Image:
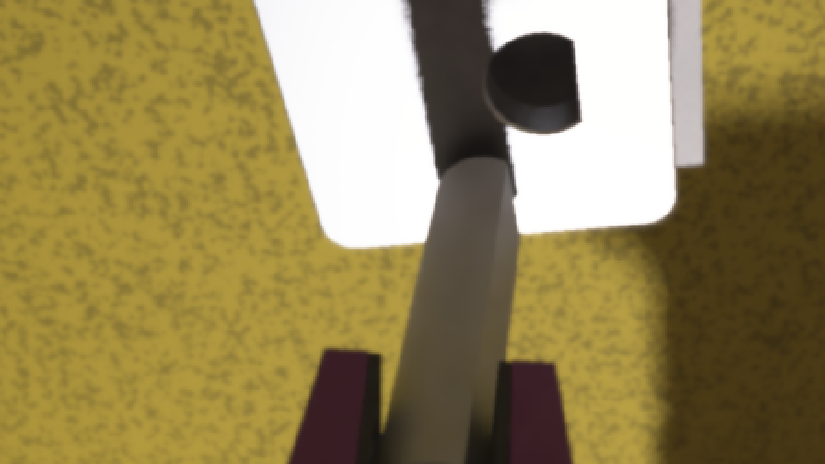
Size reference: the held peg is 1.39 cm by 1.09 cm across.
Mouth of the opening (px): [542, 85]
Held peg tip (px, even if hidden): [485, 200]
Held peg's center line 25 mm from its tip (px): [468, 308]
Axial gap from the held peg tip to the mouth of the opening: 3.2 mm
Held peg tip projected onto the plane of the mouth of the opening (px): [486, 186]
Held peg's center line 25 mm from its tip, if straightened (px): [478, 326]
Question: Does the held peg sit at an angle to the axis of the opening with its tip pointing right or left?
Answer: Right
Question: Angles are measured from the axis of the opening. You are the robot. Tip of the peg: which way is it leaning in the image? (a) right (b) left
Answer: a
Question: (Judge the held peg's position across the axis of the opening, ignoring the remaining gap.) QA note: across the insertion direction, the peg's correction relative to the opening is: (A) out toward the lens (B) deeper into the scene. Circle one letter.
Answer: A
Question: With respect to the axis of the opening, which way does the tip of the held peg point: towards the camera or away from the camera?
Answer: Away
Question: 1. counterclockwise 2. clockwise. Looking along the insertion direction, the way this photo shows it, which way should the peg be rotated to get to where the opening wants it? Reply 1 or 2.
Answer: 2
